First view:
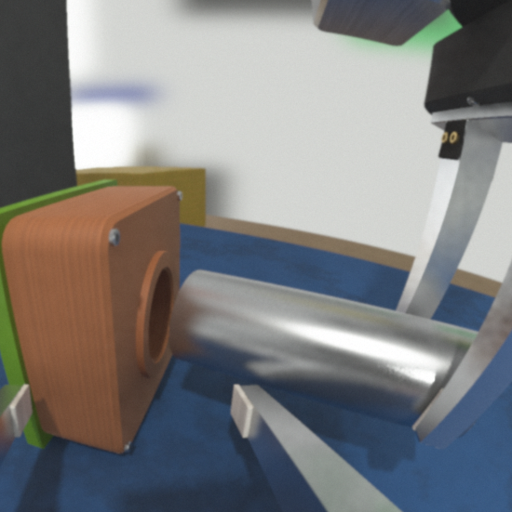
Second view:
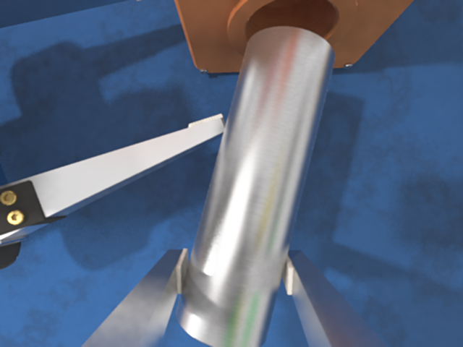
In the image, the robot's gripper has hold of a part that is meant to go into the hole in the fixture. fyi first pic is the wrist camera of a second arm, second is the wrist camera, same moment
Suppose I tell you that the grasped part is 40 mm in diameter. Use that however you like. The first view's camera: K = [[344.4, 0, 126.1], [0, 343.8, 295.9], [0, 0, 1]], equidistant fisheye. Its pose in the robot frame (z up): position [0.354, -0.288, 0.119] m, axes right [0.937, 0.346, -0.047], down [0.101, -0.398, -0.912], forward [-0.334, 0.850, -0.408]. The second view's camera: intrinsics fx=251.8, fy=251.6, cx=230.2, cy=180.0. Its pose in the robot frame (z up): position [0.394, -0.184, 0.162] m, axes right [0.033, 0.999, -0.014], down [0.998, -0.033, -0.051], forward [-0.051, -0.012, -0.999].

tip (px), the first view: [192, 315]
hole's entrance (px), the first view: [162, 315]
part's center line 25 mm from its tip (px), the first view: [246, 329]
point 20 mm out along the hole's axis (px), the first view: [206, 320]
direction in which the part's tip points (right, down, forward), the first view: [-0.80, -0.20, 0.57]
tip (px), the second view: [289, 57]
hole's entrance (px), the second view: [288, 31]
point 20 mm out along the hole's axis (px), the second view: [290, 73]
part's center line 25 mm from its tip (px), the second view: [275, 109]
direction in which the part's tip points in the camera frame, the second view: [0.25, -0.97, 0.05]
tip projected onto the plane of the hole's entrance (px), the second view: [287, 28]
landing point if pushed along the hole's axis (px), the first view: [162, 311]

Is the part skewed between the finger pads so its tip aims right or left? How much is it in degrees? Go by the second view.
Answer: 14.6° right

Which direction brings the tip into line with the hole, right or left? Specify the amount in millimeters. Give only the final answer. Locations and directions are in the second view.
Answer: 0.4 mm right

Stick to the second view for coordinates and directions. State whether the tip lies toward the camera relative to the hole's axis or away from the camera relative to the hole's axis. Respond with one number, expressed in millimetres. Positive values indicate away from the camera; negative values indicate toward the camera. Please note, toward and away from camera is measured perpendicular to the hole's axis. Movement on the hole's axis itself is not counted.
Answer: -2.3

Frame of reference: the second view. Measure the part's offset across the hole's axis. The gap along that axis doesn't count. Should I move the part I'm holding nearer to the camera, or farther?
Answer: I should move it farther.

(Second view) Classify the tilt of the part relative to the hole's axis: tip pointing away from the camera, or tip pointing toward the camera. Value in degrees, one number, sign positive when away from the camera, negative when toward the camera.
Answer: 4.5

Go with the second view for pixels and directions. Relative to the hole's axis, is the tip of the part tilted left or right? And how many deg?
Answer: 15.9° right

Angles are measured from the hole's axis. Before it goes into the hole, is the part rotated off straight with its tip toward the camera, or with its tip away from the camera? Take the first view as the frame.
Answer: It's rotated with its tip away from the camera.

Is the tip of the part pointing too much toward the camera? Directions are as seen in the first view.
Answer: No
